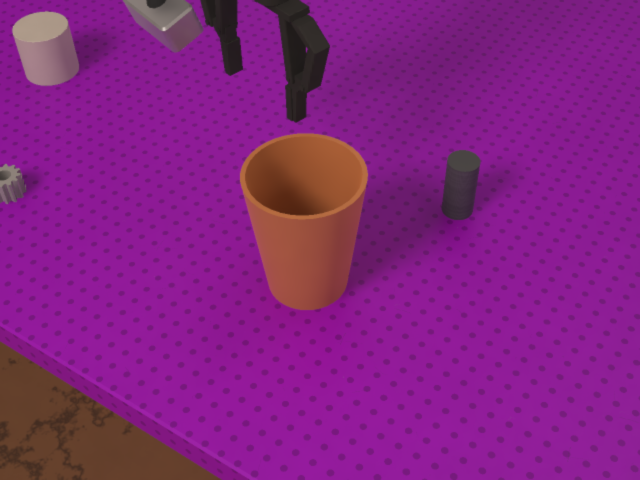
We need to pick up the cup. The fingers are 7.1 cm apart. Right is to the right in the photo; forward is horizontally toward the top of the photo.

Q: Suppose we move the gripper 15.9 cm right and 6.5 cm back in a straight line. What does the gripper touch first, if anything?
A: Nothing
